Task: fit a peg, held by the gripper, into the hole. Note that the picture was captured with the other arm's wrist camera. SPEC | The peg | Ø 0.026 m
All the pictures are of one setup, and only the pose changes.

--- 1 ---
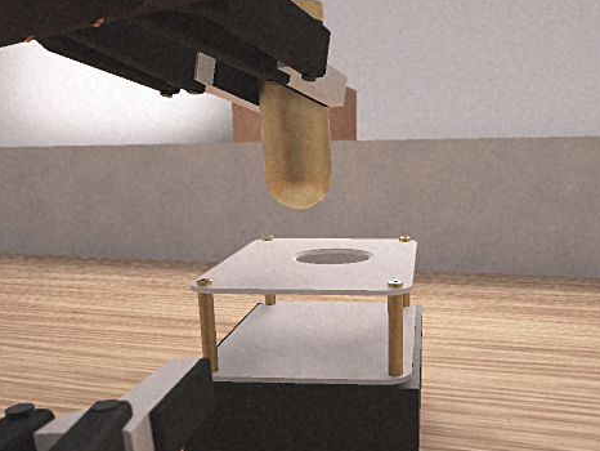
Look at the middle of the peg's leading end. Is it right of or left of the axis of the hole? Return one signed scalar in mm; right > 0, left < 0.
-12
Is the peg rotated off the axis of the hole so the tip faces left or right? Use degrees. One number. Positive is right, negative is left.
+2
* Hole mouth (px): [332, 255]
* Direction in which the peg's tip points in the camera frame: [0.03, 0.97, 0.23]

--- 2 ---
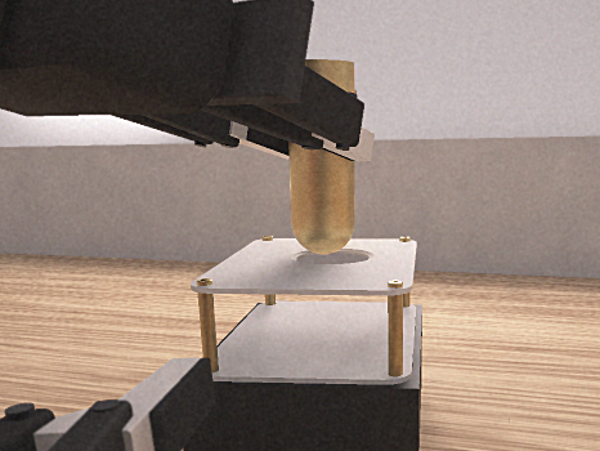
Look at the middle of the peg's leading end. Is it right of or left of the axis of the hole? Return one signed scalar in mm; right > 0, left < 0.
-4
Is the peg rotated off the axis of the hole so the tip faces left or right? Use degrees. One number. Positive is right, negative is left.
-1
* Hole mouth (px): [332, 255]
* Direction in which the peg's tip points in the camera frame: [-0.01, 0.96, 0.27]

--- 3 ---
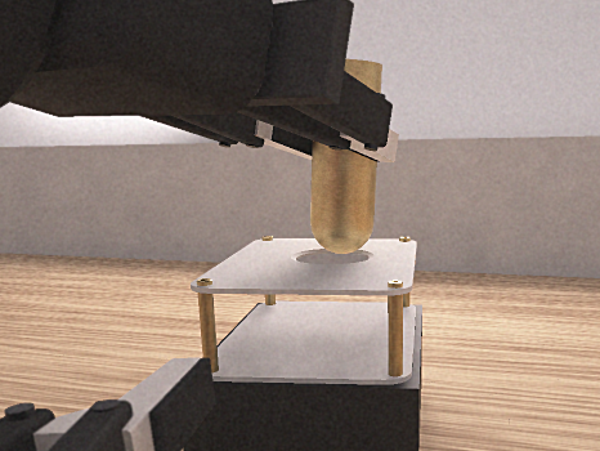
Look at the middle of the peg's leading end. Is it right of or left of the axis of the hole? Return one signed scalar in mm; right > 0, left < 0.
+3
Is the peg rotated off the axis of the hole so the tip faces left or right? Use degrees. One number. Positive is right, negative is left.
-4
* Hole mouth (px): [332, 255]
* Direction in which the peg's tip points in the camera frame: [-0.06, 0.97, 0.24]

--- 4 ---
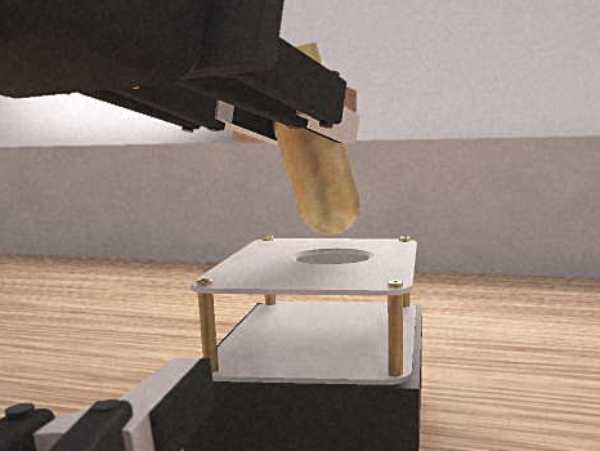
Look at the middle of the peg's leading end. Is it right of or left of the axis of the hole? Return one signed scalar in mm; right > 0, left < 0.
+2
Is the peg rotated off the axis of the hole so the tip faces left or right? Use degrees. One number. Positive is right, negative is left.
+15
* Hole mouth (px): [332, 255]
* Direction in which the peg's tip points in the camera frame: [0.25, 0.90, 0.35]

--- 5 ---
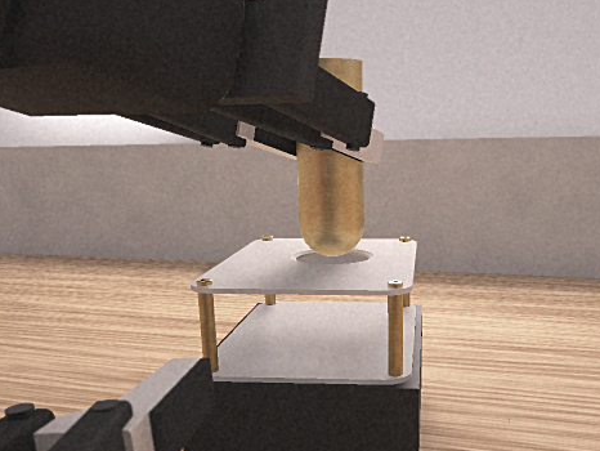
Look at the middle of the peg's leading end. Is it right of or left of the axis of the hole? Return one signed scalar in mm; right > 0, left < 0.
0
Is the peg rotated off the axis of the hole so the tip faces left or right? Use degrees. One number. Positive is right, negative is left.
0
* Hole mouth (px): [332, 255]
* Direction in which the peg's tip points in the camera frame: [0.00, 0.96, 0.26]

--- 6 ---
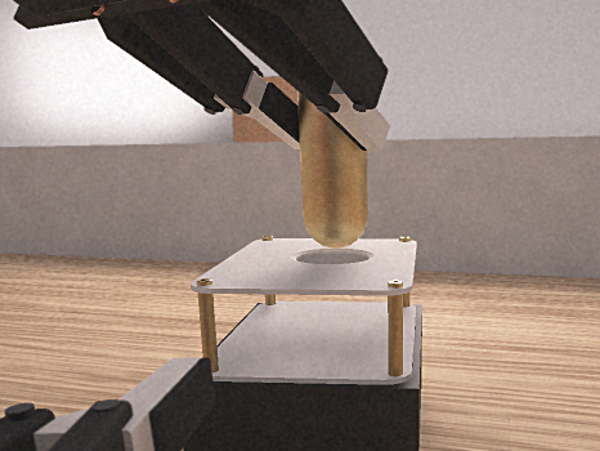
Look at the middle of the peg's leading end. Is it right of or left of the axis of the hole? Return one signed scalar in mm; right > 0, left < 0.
+2
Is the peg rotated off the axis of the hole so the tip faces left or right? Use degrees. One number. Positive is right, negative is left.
0
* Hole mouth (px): [332, 255]
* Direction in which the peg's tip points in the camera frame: [0.01, 0.96, 0.28]

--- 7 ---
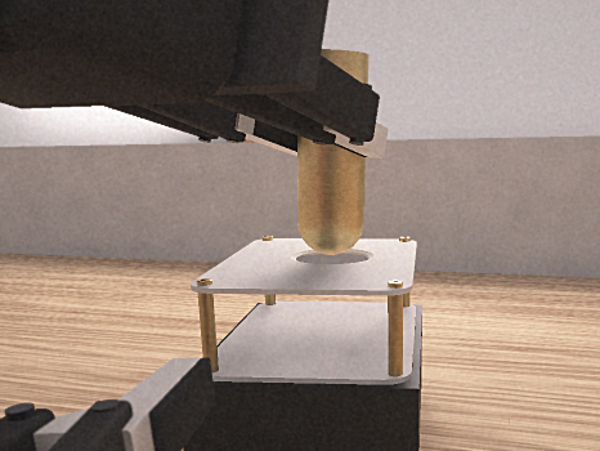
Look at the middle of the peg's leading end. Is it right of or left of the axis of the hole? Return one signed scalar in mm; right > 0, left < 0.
-1
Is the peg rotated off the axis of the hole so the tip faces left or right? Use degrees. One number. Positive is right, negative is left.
-2
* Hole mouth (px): [332, 255]
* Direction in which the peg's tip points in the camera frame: [-0.04, 0.96, 0.27]

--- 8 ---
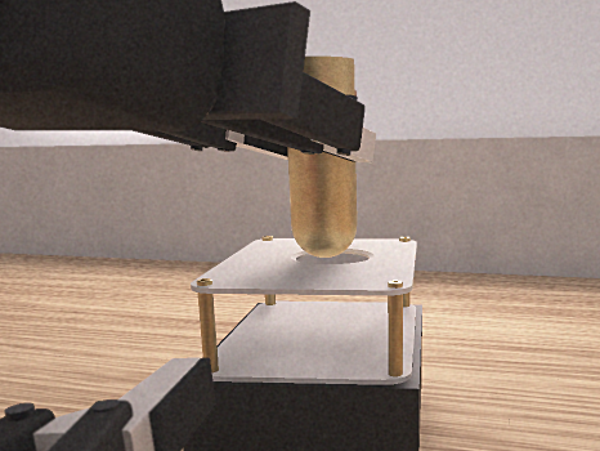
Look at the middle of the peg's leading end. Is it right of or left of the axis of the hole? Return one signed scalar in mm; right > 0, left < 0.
-3
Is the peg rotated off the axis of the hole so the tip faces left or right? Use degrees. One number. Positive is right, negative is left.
0
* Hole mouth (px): [332, 255]
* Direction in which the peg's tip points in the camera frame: [0.00, 0.96, 0.27]
